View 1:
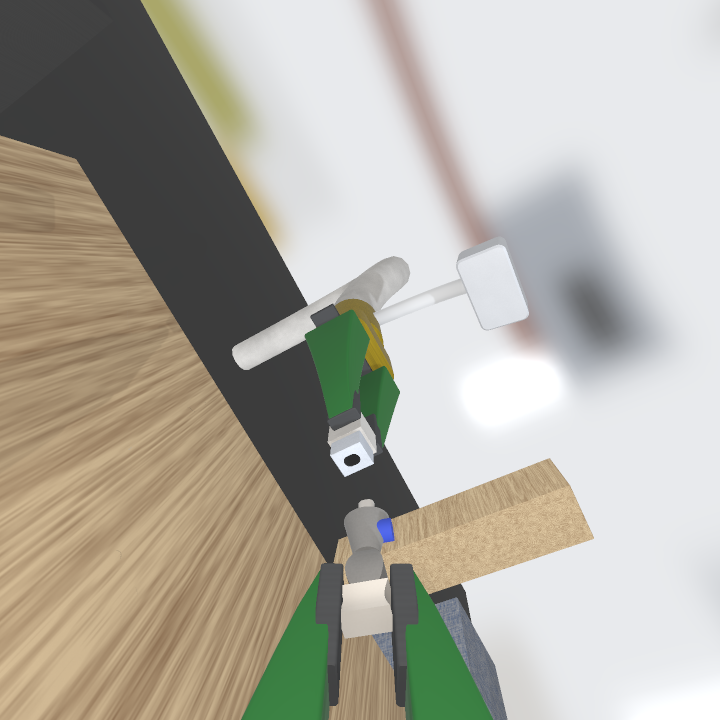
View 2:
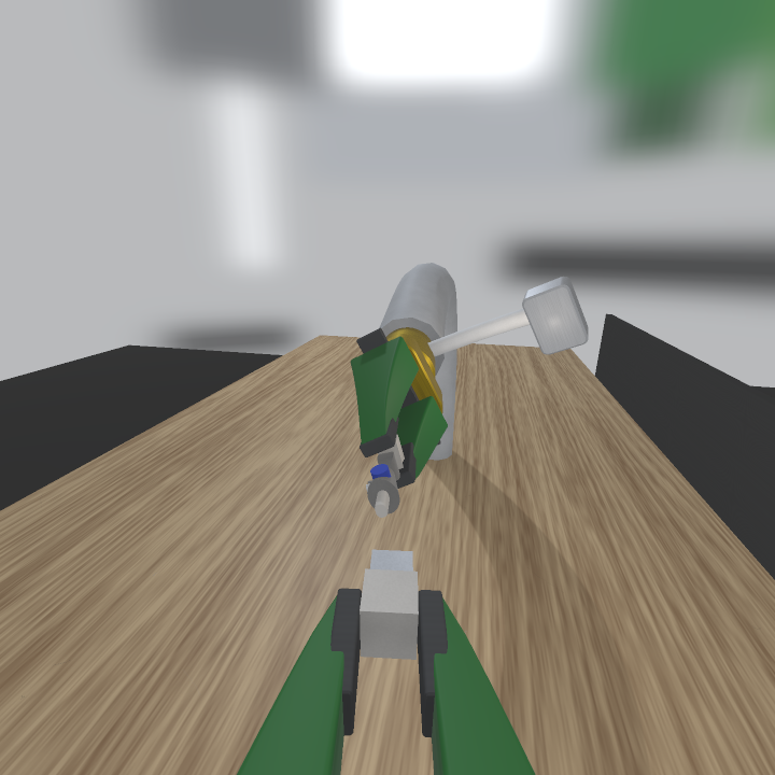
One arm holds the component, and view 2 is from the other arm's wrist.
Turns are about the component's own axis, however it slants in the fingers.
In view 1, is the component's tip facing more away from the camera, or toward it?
away

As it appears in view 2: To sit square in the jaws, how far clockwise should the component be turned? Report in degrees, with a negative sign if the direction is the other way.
-13

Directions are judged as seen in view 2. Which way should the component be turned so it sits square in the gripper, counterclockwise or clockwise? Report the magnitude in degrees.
13° counterclockwise

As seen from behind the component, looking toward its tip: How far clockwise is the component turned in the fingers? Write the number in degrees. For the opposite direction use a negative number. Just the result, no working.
-13

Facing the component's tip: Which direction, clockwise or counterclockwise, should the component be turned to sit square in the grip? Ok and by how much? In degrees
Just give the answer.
13° counterclockwise
